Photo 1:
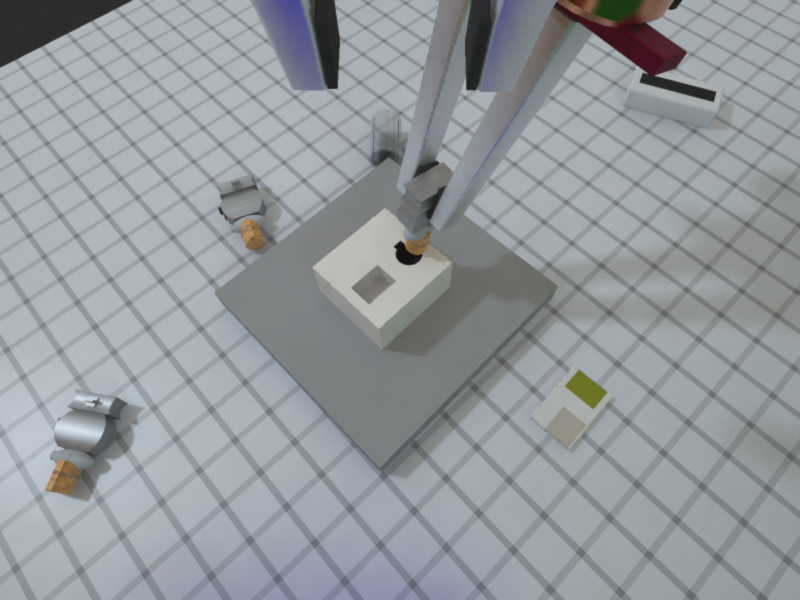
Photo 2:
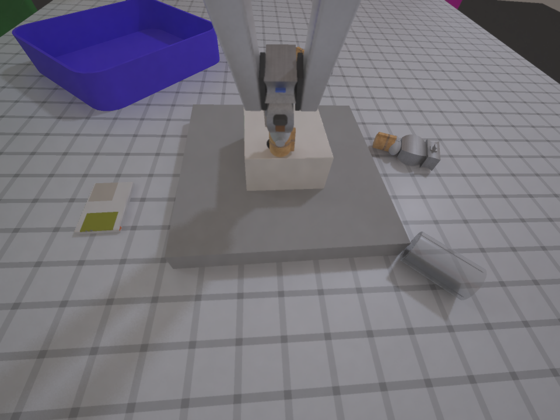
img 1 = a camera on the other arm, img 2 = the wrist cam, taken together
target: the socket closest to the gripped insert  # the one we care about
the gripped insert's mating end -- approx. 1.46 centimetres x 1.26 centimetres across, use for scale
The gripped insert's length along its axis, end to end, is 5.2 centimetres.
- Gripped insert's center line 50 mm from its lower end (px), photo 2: (280, 67)
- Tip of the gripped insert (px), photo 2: (280, 149)
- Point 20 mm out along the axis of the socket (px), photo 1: (408, 233)

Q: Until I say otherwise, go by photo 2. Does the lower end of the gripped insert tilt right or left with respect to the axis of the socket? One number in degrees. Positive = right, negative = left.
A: 3
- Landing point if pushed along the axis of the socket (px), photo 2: (280, 150)
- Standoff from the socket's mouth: 1.0 mm
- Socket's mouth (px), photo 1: (409, 253)

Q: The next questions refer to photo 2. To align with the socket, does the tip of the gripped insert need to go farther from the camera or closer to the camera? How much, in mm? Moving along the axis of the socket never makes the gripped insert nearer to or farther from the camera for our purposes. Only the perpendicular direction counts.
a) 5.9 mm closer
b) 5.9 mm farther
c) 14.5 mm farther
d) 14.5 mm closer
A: b

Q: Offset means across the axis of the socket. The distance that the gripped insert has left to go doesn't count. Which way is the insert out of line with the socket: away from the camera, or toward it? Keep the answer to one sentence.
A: It is out of line toward the camera.

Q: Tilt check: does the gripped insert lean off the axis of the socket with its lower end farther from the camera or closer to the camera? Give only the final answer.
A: Farther

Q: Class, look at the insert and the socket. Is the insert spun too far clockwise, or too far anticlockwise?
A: clockwise

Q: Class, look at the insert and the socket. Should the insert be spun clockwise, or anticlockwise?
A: anticlockwise
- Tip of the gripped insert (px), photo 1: (416, 245)
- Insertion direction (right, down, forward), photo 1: [0.03, 0.45, 0.89]
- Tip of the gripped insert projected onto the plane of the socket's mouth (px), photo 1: (416, 246)
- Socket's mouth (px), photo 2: (278, 144)
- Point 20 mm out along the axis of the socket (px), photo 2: (281, 115)
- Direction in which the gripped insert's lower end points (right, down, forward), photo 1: [-0.11, 0.48, 0.87]
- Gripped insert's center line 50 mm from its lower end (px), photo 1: (431, 185)
